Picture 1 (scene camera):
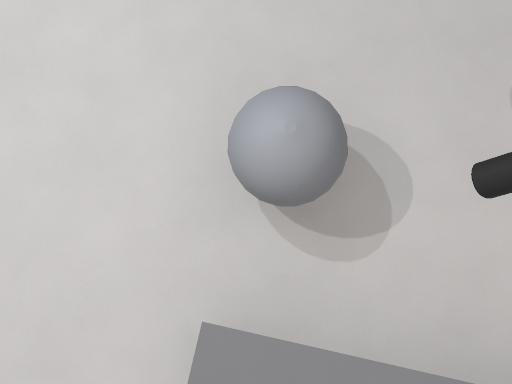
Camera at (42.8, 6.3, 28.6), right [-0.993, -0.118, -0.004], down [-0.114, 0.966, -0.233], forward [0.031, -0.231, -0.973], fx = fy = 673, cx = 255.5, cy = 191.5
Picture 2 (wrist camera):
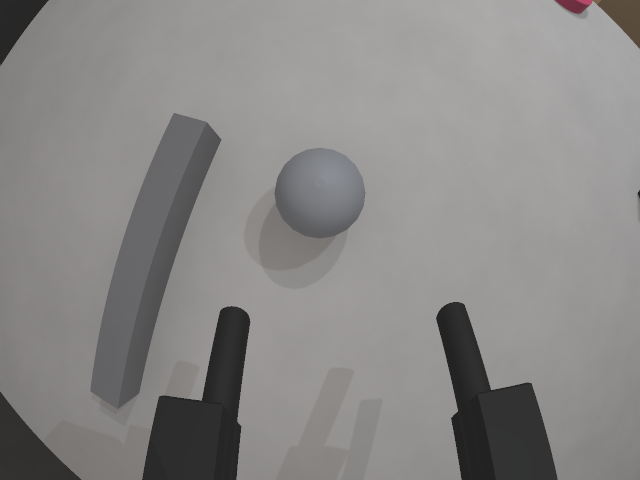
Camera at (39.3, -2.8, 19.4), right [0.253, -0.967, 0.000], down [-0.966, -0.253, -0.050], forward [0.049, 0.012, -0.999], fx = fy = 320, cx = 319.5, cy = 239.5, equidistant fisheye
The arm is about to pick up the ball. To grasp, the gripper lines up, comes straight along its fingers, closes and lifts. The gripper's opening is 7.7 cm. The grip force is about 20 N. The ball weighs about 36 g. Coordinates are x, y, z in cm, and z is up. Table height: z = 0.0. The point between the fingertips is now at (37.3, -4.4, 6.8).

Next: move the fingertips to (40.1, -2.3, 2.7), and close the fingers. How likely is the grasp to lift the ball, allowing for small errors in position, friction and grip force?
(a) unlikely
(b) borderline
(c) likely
a
